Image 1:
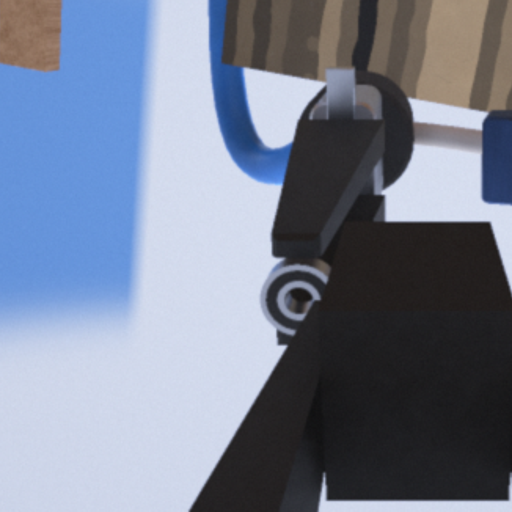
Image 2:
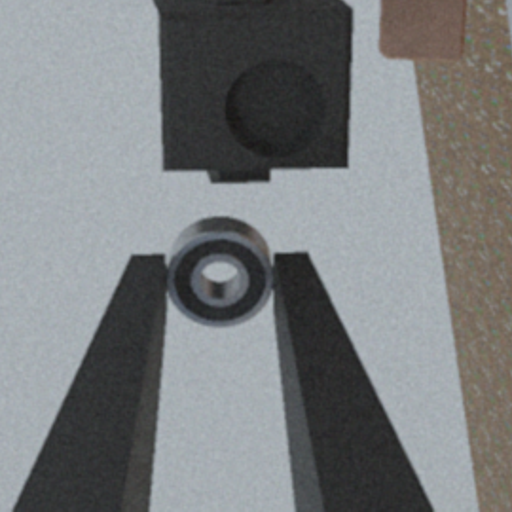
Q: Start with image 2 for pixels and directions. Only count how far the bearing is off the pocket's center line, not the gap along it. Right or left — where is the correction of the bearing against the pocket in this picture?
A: Right
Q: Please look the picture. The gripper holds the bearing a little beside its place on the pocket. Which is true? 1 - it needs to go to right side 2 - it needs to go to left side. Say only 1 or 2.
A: 1
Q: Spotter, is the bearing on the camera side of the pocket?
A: No
